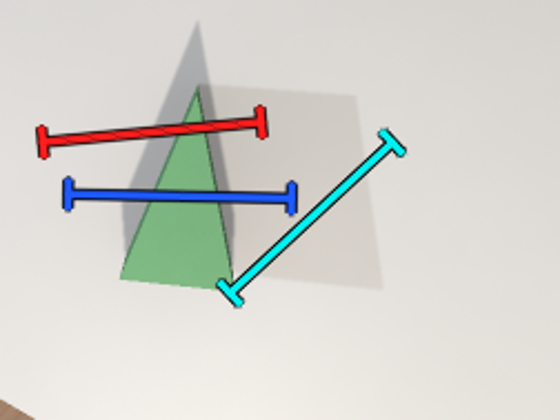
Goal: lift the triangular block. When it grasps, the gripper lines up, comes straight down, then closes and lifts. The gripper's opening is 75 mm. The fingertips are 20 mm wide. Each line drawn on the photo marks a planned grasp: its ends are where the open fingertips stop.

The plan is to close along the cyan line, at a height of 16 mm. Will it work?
No
